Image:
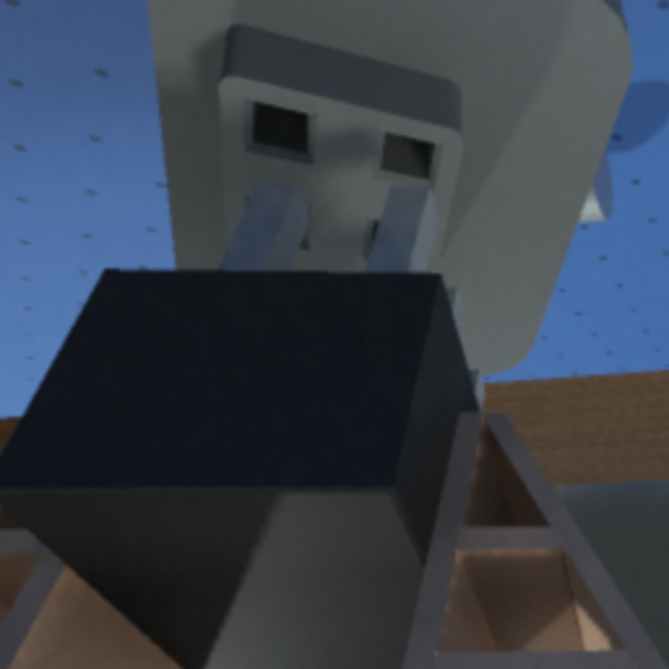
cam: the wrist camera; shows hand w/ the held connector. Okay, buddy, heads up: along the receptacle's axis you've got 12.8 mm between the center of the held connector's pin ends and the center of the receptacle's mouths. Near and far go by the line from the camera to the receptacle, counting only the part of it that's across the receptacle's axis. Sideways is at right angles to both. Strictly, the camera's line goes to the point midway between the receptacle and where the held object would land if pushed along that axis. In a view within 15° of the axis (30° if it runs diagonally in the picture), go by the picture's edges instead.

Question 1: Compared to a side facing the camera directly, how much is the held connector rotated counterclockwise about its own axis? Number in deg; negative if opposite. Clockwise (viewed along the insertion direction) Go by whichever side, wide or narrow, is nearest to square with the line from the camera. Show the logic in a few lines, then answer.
Across its leading end, its midline runs from (309, 299) to (460, 301)
Square to the camera, that would run from (305, 274) to (460, 325)
So it's rolled about 26° counterclockwise
So: +26
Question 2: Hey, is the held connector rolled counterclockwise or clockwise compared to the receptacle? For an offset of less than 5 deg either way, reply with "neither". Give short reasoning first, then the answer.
Across its leading end, its midline runs from (309, 299) to (460, 301)
Matched to the receptacle, that would run from (305, 278) to (461, 321)
So it's rolled about 21° counterclockwise
So: counterclockwise
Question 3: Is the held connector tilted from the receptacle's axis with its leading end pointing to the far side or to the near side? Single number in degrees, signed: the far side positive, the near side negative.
+3
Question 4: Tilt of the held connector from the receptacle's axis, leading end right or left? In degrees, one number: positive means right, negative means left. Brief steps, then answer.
Leading end at (385, 300)
30 mm back along its center line: (320, 537)
If it were straight, that would be at (386, 550)
The difference has a component of 65.6 px left
At about 12.43 px/mm, that's 65.6 / 12.43 = 5.3 mm
Its tail end leans asin(5.3 / 30) = 10° that way, so its leading end points right
So: +10
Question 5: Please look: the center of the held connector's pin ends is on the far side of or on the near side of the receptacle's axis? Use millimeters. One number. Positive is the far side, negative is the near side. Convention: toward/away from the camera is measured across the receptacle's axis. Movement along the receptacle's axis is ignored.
-3.7
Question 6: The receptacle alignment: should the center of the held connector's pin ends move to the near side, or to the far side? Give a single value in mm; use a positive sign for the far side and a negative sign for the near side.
+3.7
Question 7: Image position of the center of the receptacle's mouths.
(338, 234)
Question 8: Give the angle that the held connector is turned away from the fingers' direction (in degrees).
0 deg
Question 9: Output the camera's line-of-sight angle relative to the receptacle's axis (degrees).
43 deg
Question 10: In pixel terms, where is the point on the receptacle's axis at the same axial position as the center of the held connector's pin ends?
(335, 319)
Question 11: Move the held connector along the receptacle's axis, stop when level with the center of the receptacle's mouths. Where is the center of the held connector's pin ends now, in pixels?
(385, 215)
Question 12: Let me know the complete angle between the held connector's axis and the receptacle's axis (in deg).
11 deg
